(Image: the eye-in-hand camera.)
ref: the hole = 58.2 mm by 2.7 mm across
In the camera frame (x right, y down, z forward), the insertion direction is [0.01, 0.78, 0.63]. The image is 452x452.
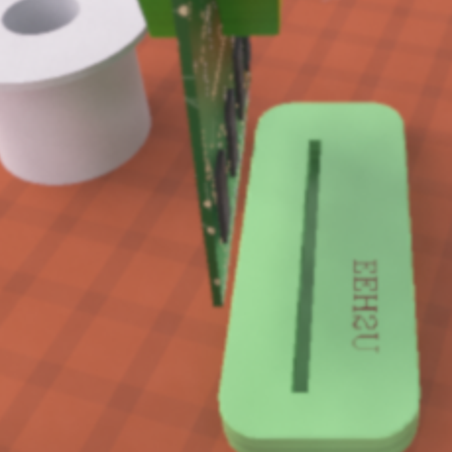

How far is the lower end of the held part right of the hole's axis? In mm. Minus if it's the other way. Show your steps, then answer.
Bottom at (235, 176), hole at (308, 247)
Gap along the axis ≈ 11.9 mm
Pushed straight in, it lands at (241, 221)
Its miss has a component of 64.1 px left
Scale that way ≈ 5.43 px/mm
Offset = 64.1 / 5.43 = 11.8 mm
Answer: -11.8

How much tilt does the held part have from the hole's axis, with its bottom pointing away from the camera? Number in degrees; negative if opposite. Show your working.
If it were straight, the held part would be seen about 45° from end-on
It's seen about 45° from end-on
Its back end leans 45 - 45 = 0°
Answer: 0

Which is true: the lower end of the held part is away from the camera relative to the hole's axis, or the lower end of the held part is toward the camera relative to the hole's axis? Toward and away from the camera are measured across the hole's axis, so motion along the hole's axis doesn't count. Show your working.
Bottom at (235, 176), hole at (308, 247)
Gap along the axis ≈ 11.9 mm
Pushed straight in, it lands at (241, 221)
Its miss has a component of 34.6 px away from the camera
Scale that way ≈ 4.1 px/mm
Offset = 34.6 / 4.1 = 8.4 mm
Answer: Away
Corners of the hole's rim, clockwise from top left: (308, 139), (321, 139), (308, 393), (290, 393)
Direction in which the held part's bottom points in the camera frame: [-0.02, 0.78, 0.62]
